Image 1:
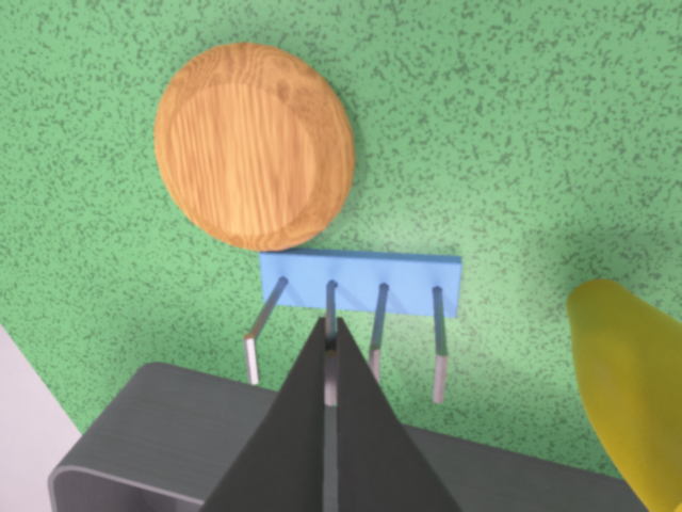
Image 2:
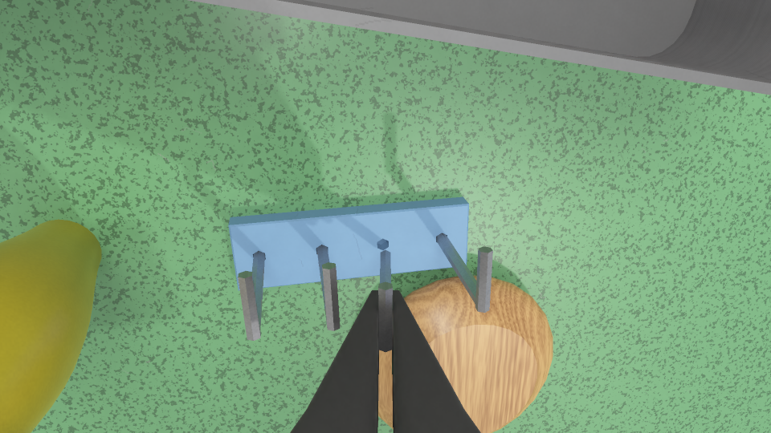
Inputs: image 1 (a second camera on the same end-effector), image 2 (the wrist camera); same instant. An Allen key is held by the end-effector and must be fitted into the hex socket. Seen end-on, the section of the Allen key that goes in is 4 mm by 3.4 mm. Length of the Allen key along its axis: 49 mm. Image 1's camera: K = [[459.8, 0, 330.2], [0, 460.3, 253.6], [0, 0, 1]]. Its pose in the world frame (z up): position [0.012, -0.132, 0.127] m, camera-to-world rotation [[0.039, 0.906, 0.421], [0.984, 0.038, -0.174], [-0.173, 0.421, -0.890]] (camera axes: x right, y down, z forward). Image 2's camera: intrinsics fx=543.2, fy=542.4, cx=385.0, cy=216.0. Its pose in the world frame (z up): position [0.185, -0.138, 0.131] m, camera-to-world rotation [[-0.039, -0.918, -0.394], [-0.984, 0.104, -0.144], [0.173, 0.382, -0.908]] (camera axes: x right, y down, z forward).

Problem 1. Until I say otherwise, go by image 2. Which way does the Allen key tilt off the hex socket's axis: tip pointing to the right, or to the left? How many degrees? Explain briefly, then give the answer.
Tip at (385, 254)
30 mm back along its center line: (385, 304)
If it were straight, that would be at (403, 301)
The difference has a component of 17.9 px to the left
At about 3.49 px/mm, that's 17.9 / 3.49 = 5.1 mm
Its back end leans asin(5.1 / 30) = 10° that way, so its tip points to the right
=> 10° right
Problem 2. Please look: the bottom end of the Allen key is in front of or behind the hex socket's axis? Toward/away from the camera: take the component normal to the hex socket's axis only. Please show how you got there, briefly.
Image 2: tip at (385, 254), hex socket at (382, 244)
Image 1: tip at (330, 285), hex socket at (332, 284)
Let g be the gap along the axis, d the offset away from image 2's camera, and s the offset to the right in image 2
s ≈ -0.5 mm
In image 2 it looks 3.5 mm out along the axis: 0.46 g + 0.89 d = 3.5
In image 1 it looks 0.9 mm out along the axis: 0.51 g - 0.7 d + 0.51 s = 0.9
Solving: g = 4.5 mm, d = 1.6 mm
=> behind
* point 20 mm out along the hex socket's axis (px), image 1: (323, 310)
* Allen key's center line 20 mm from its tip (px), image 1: (330, 312)
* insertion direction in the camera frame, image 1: [0.17, -0.42, 0.89]
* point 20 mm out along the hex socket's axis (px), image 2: (393, 272)
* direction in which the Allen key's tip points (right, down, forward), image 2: [0.00, -0.41, 0.91]
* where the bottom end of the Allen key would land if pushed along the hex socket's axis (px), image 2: (383, 248)
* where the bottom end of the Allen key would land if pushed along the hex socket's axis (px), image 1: (332, 280)
